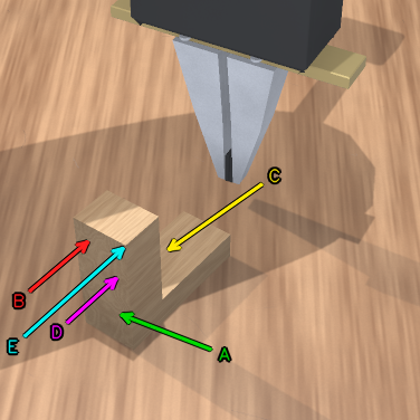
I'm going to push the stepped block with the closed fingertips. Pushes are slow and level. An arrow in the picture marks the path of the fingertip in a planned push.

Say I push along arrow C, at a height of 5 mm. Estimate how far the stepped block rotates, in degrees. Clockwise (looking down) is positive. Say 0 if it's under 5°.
-10
